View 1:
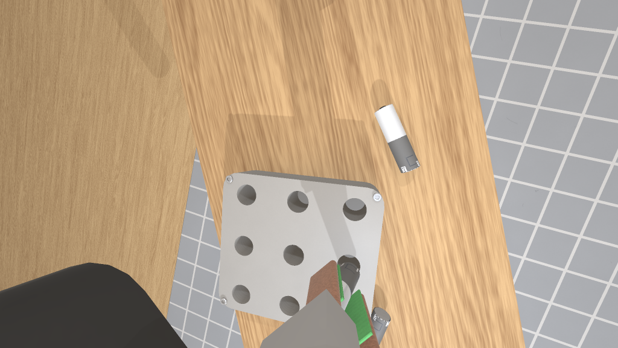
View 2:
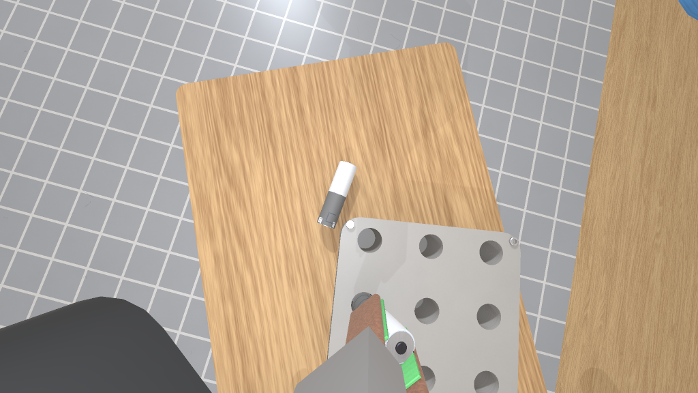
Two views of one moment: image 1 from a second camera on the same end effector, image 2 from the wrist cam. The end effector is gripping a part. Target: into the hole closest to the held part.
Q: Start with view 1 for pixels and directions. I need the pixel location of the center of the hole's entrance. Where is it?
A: (348, 265)
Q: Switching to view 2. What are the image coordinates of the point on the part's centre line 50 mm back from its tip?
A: (400, 347)
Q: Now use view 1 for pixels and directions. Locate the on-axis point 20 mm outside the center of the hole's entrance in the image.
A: (347, 281)
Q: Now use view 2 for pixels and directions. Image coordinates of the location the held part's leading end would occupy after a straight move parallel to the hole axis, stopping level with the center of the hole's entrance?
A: (362, 302)
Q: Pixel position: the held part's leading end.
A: (363, 304)
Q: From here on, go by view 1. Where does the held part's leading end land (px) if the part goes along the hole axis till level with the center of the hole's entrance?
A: (349, 268)
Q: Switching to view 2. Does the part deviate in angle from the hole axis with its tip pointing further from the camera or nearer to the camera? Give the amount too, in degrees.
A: nearer, 6°
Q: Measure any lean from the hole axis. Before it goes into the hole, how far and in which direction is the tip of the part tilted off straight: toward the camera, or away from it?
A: 6° toward the camera
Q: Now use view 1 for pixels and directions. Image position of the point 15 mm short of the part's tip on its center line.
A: (343, 282)
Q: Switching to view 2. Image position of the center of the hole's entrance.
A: (363, 305)
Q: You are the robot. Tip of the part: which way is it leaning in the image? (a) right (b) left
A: b
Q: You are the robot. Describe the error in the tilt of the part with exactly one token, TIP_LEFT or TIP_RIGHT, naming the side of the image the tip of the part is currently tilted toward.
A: TIP_LEFT
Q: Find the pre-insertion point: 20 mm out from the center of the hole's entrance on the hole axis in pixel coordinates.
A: (367, 316)
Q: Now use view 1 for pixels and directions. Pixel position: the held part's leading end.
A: (349, 272)
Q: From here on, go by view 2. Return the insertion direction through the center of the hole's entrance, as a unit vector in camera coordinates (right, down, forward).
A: [-0.05, 0.11, 0.99]
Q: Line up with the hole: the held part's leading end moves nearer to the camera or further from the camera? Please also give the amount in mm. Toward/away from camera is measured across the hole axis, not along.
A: further, 2 mm
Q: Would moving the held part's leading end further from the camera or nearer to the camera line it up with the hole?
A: further
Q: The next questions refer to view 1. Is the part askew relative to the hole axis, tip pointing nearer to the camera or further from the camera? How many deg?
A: further, 2°
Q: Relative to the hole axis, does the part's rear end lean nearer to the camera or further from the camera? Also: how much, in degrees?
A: nearer, 2°
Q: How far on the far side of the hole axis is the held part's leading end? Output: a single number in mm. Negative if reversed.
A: +2
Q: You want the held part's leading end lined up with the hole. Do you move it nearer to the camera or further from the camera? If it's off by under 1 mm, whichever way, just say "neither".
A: nearer
